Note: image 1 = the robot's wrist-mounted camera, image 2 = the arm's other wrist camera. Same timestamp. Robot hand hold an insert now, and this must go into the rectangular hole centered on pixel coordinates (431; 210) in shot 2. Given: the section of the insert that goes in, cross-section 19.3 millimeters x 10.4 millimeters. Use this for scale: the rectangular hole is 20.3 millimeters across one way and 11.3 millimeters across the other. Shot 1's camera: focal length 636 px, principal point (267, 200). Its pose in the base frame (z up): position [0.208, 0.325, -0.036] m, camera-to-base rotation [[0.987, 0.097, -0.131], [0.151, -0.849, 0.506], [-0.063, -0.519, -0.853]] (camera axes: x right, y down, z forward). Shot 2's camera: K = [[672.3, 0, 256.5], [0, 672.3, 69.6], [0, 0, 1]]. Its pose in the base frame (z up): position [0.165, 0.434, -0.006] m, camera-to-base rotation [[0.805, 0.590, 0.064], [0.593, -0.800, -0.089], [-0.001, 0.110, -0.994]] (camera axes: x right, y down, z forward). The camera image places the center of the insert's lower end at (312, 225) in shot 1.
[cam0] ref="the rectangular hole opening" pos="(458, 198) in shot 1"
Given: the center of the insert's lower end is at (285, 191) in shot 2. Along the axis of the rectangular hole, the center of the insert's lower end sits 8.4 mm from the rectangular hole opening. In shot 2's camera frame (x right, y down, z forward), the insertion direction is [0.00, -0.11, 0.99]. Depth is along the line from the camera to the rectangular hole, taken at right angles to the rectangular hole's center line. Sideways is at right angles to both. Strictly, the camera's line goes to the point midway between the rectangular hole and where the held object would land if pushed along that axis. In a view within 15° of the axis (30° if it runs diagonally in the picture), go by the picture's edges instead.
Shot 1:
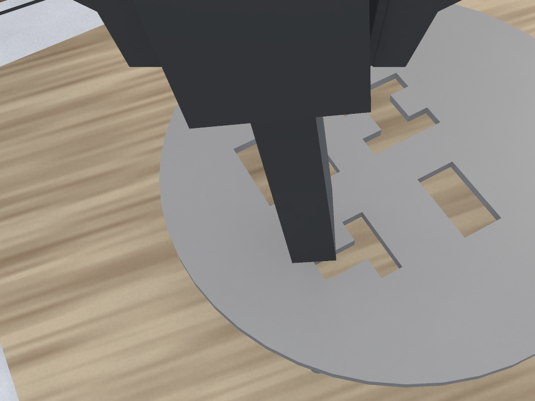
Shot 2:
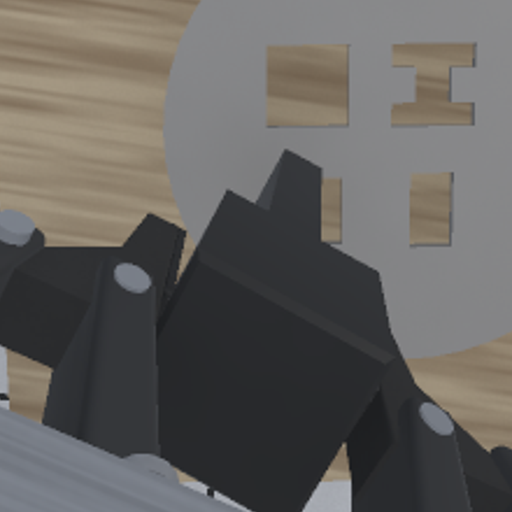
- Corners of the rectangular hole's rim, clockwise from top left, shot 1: (417, 179), (452, 161), (501, 218), (464, 237)
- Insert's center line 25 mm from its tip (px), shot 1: (302, 171)
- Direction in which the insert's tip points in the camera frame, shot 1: [0.15, 0.48, 0.87]
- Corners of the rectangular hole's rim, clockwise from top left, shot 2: (410, 173), (453, 172), (451, 246), (409, 247)
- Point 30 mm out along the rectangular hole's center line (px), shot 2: (466, 253)
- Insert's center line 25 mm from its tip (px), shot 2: (278, 224)
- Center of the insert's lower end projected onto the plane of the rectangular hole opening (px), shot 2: (284, 181)
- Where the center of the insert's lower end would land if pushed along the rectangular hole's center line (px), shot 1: (312, 241)
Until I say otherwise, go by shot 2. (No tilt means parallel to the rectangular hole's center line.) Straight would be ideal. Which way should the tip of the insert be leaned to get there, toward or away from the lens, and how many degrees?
Toward the lens, 3°
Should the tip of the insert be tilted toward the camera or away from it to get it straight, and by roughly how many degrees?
Toward the camera, 3°
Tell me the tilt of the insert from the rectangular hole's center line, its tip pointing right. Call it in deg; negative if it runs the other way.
+5
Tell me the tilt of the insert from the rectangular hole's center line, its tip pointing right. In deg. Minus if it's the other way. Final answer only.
+5
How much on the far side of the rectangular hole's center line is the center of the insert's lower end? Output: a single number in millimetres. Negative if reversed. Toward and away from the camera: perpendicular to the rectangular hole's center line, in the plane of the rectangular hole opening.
-24.4
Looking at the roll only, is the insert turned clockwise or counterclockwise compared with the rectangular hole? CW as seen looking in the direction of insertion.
Clockwise
